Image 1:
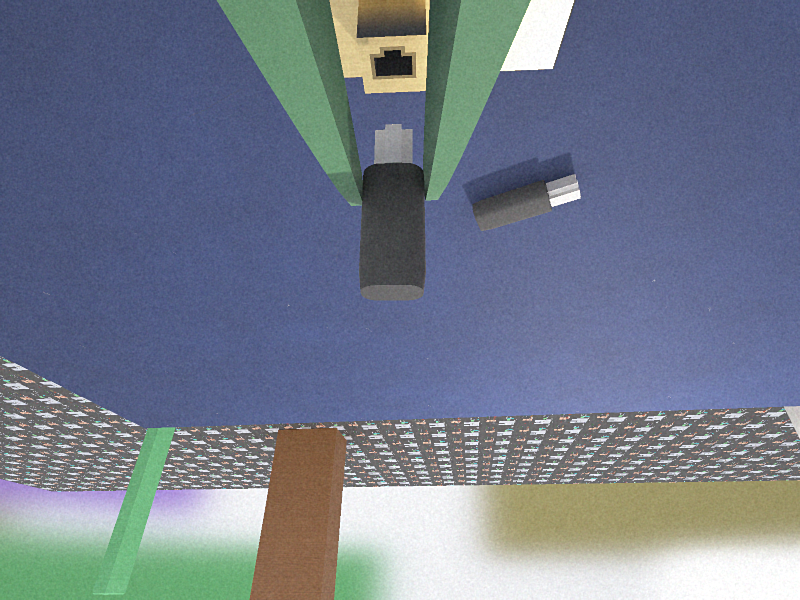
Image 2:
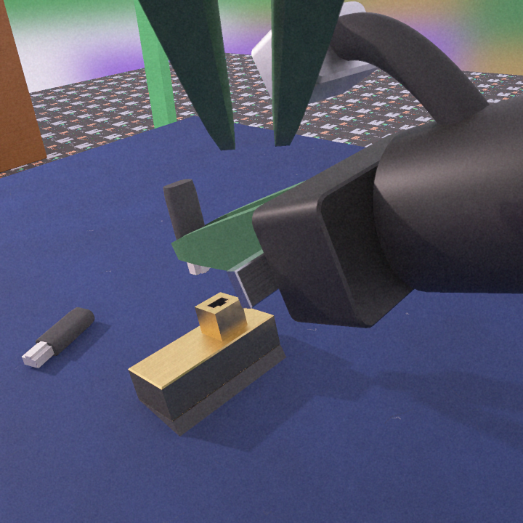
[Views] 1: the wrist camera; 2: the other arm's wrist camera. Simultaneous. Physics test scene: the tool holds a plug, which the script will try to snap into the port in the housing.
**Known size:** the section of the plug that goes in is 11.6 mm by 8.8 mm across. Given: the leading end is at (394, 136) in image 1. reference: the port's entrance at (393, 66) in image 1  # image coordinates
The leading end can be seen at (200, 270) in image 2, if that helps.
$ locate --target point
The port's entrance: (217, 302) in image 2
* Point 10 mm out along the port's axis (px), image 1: (393, 89)
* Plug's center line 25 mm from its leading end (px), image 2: (190, 232)
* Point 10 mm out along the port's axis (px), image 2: (213, 287)
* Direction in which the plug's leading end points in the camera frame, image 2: [0.20, 0.91, 0.36]
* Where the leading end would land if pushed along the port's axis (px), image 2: (208, 299)
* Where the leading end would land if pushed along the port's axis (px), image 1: (394, 90)
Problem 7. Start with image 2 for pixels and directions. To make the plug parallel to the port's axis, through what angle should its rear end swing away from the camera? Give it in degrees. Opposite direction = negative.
0
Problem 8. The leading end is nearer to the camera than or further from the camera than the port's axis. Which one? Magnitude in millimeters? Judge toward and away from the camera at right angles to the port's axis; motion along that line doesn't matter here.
Further, 8.1 mm
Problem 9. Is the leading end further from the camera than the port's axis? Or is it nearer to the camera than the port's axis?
Further
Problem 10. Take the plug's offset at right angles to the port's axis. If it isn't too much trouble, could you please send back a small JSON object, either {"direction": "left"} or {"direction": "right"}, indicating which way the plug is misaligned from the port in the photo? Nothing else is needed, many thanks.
{"direction": "left"}
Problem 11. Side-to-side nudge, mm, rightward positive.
4.9 mm
